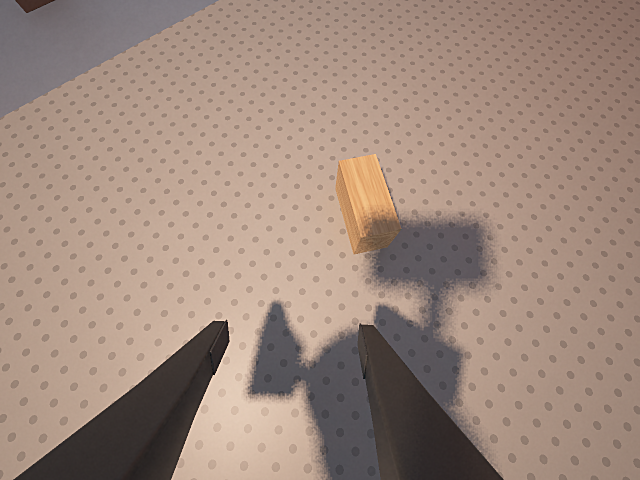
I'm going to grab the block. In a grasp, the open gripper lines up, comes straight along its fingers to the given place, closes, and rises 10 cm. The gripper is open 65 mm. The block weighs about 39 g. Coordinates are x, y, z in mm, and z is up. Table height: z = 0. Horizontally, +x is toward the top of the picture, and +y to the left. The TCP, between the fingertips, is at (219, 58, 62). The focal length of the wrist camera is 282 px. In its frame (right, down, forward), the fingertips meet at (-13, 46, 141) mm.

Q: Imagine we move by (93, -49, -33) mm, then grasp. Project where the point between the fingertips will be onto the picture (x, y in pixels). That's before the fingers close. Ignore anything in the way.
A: (368, 198)

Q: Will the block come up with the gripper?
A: Yes.
